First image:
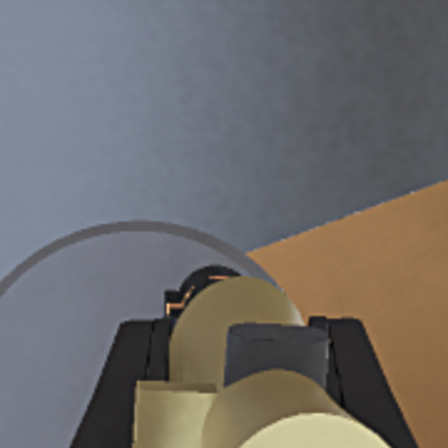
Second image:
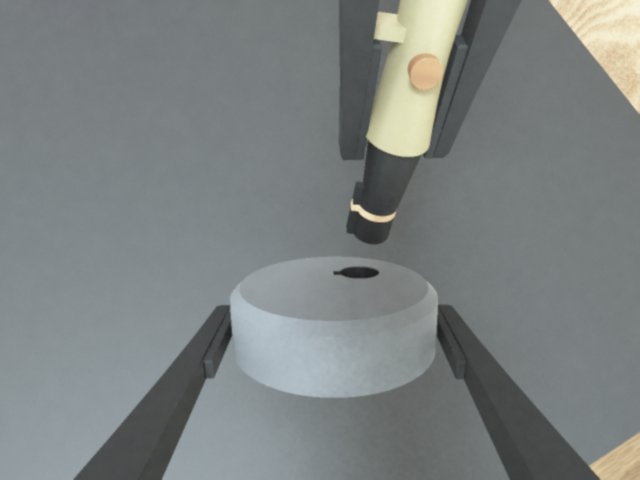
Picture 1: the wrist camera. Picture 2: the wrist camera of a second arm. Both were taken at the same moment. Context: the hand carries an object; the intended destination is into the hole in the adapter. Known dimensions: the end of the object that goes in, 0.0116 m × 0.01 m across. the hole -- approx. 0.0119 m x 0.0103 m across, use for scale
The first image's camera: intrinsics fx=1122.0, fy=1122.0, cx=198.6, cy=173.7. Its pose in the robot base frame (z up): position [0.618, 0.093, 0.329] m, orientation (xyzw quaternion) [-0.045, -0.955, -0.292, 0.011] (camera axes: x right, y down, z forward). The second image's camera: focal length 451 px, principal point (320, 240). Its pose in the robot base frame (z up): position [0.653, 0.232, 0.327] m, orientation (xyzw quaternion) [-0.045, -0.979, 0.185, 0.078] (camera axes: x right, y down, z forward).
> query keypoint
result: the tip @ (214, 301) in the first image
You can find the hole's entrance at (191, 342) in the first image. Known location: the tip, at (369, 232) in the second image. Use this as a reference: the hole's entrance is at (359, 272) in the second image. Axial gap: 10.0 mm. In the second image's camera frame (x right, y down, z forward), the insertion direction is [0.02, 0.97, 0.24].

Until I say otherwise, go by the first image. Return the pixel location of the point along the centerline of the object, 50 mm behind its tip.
(264, 434)

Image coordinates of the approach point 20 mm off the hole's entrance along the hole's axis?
(183, 307)

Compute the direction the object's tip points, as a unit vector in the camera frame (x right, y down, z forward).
[-0.07, -0.12, 0.99]

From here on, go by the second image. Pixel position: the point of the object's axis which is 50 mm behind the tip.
(421, 42)

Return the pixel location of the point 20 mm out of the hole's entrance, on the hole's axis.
(359, 198)

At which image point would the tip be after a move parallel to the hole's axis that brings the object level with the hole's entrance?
(369, 268)

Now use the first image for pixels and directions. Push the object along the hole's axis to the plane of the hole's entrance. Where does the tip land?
(216, 319)

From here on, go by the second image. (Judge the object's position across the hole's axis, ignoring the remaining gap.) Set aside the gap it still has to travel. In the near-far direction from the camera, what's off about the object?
It's too far from the camera.

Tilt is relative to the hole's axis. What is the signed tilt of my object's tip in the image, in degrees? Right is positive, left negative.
-11°

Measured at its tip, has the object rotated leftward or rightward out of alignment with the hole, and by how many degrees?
Leftward, 11°

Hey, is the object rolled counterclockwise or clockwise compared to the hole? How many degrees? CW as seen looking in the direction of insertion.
clockwise, 1°

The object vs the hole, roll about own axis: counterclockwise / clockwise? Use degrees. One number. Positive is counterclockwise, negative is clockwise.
-1

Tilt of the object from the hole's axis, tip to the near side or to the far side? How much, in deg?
far side, 26°

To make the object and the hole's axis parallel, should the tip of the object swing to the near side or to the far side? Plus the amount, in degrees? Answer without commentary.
near side, 26°

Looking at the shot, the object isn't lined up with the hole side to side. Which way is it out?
Right

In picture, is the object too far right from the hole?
Yes

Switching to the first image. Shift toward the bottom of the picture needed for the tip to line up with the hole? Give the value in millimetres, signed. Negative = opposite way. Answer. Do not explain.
3
